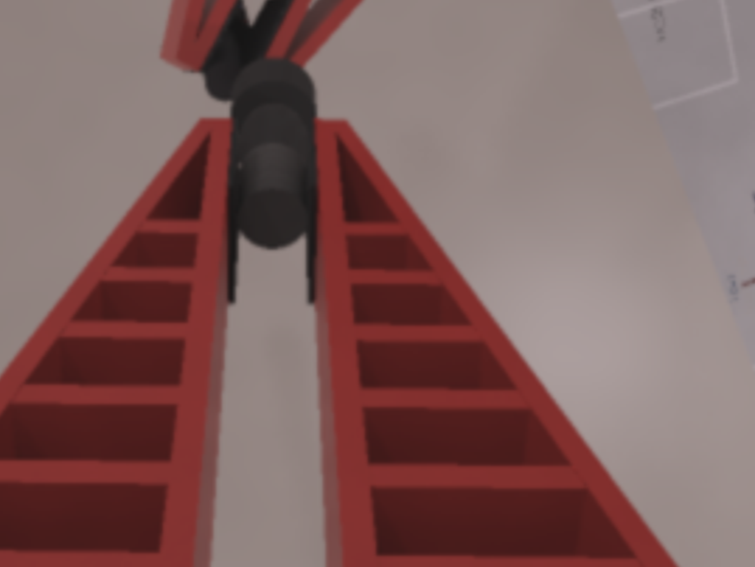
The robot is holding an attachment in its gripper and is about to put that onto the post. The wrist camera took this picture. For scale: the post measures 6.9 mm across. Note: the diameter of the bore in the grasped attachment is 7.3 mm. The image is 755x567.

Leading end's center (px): (273, 95)
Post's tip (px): (225, 82)
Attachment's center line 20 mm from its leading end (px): (273, 151)
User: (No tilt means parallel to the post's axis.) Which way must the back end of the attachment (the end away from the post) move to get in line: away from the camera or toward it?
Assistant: Toward it
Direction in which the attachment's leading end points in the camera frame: [0.01, -0.49, 0.87]
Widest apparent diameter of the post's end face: 42 px
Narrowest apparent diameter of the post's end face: 40 px
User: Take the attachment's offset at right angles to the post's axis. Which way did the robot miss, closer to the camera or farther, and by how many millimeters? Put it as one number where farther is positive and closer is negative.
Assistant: +2.8 mm
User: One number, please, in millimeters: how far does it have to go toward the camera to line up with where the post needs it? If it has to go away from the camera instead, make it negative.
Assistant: +2.8 mm
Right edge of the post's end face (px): (246, 77)
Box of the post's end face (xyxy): [204, 61, 246, 101]
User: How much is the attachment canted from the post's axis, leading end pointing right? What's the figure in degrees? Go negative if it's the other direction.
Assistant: +6.7
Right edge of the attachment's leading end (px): (315, 87)
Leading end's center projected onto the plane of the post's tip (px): (271, 87)
